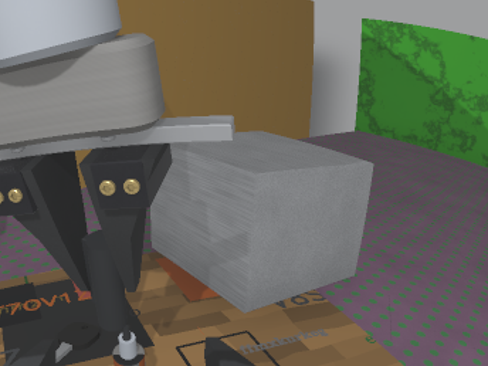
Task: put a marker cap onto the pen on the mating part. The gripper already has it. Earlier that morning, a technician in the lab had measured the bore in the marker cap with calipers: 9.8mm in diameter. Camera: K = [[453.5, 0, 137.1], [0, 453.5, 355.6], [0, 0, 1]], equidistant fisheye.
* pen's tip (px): (125, 326)
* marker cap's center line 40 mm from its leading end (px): (104, 254)
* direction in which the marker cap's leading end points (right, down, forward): [0.05, 0.61, 0.79]
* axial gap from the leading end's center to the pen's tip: 0 mm
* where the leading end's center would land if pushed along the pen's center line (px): (113, 320)

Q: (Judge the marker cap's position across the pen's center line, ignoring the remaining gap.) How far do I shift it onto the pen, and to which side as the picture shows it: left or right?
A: 5 mm to the right

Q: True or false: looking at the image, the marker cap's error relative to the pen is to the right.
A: False

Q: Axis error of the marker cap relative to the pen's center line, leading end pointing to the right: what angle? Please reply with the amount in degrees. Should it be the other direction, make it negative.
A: 0

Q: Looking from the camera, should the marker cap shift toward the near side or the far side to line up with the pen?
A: Near side

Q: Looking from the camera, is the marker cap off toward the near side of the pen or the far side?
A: Far side
